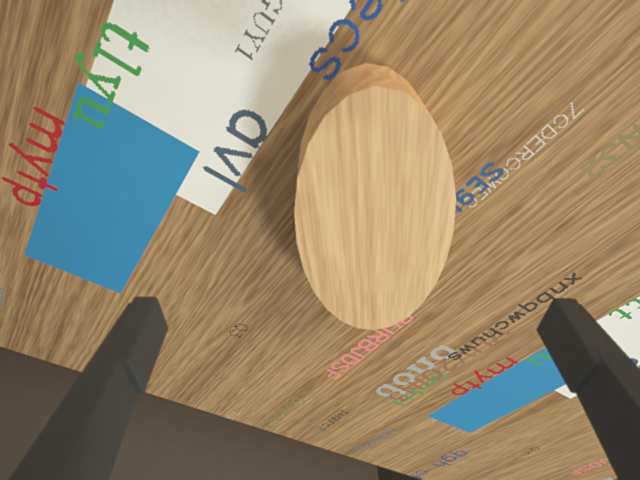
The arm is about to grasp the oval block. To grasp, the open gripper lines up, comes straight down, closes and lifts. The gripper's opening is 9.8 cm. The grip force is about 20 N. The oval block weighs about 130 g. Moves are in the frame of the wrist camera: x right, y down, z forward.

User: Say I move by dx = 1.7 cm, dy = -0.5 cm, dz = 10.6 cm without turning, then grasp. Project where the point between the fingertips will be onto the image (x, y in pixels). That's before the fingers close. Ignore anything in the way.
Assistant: (369, 266)

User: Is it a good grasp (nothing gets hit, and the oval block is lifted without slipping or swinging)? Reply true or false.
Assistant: true

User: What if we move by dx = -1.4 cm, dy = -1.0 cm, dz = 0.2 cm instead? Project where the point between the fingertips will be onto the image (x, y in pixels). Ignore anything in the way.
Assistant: (298, 272)

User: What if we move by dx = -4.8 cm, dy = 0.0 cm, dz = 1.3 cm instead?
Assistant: (185, 305)

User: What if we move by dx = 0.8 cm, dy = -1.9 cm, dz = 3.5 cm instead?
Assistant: (369, 240)

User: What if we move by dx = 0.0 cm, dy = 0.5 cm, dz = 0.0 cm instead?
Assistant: (354, 332)

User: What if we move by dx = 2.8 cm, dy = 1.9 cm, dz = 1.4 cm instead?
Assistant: (447, 369)

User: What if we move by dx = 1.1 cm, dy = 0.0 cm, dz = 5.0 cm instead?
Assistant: (370, 289)

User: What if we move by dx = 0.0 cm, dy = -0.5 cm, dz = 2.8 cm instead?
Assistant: (347, 283)

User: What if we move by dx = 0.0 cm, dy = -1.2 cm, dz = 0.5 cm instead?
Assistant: (352, 264)
